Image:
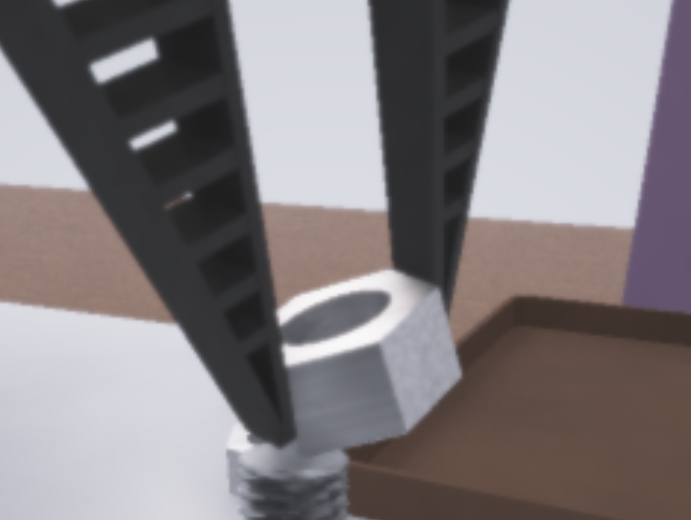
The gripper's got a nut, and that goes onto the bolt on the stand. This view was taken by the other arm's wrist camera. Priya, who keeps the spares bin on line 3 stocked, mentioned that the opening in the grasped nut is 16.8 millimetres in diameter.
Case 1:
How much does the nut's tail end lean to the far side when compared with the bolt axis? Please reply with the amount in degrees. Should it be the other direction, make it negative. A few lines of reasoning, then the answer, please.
If it were straight, the nut would be seen about 77° from end-on
It's seen about 65° from end-on
Its tail end leans 77 - 65 = 12° to the near side, so its leading end points to the far side
Final answer: -12

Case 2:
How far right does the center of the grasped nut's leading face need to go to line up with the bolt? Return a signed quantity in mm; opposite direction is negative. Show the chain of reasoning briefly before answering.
Leading end at [362, 402], bolt at [293, 455]
Gap along the axis ≈ 5.5 mm
Pushed straight on, it lands at [361, 439]
Its miss has a component of 67.2 px right
Scale that way ≈ 6.98 px/mm
Offset = 67.2 / 6.98 = 9.6 mm
Final answer: -9.6

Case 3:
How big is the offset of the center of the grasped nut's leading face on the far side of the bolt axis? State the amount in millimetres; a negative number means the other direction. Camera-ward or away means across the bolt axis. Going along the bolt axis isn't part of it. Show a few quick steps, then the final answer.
Leading end at [362, 402], bolt at [293, 455]
Gap along the axis ≈ 5.5 mm
Pushed straight on, it lands at [361, 439]
Its miss has a component of 17.2 px to the far side
Scale that way ≈ 1.89 px/mm
Offset = 17.2 / 1.89 = 9.1 mm
Final answer: 9.1

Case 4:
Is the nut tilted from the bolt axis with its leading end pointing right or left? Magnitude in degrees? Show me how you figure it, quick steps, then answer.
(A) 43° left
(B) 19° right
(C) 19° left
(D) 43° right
Leading end at [362, 402]
10 mm back along its center line: [341, 340]
If it were straight, that would be at [364, 332]
The difference has a component of 23.7 px left
At about 7.12 px/mm, that's 23.7 / 7.12 = 3.3 mm
Its tail end leans asin(3.3 / 10) = 19° that way, so its leading end points right
Final answer: B

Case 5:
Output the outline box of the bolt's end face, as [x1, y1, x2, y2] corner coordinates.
[241, 441, 345, 470]

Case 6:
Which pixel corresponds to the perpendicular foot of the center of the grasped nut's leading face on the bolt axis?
[293, 416]
